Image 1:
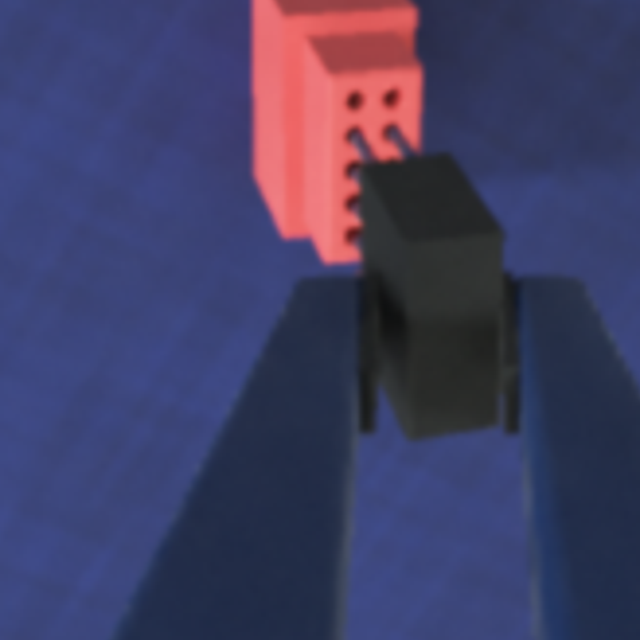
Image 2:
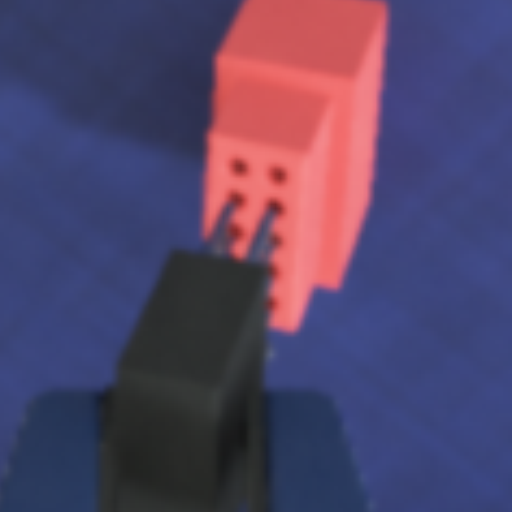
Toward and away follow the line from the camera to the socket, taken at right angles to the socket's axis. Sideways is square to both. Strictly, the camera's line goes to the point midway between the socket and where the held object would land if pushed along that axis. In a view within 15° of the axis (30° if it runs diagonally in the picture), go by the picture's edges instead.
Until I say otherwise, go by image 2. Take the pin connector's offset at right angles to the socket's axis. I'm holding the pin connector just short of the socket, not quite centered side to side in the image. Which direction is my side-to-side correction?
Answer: Leftward.

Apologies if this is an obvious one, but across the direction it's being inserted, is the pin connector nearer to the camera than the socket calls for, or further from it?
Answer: nearer
